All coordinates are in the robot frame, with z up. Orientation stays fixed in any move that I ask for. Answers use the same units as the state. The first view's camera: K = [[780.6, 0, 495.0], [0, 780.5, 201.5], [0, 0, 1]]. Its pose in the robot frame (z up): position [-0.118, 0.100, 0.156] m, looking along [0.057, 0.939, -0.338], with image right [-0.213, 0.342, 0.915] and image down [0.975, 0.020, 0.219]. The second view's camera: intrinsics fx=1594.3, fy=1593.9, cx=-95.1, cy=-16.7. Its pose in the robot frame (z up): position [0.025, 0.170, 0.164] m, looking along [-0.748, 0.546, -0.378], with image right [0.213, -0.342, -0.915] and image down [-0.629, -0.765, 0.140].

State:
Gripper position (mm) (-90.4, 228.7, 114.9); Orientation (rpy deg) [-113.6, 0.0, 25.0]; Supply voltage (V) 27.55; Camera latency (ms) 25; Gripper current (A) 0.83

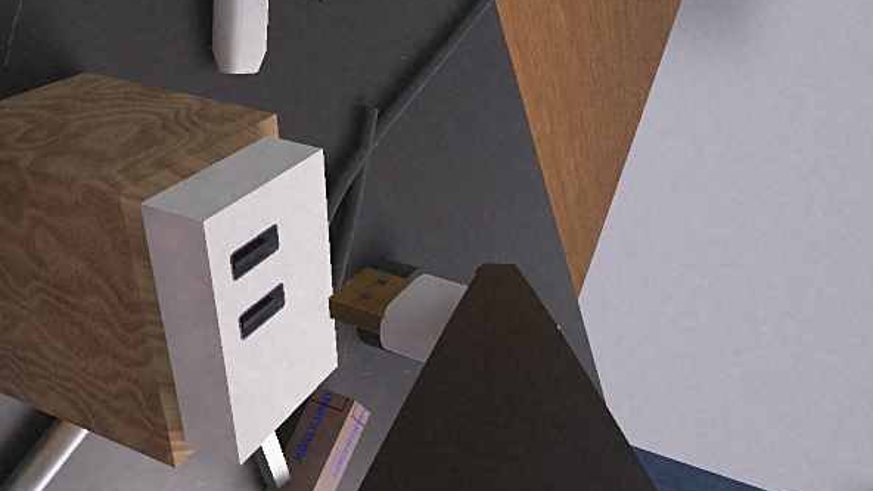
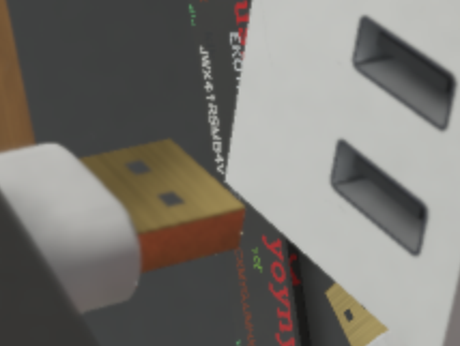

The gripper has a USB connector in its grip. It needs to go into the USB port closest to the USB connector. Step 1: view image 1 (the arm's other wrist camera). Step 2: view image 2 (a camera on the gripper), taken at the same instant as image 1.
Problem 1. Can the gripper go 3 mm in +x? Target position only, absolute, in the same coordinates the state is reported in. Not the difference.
(-87.4, 228.7, 114.9)

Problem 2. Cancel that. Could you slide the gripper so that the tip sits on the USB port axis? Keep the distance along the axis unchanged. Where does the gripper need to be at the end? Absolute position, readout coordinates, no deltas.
(-93.3, 225.7, 114.9)
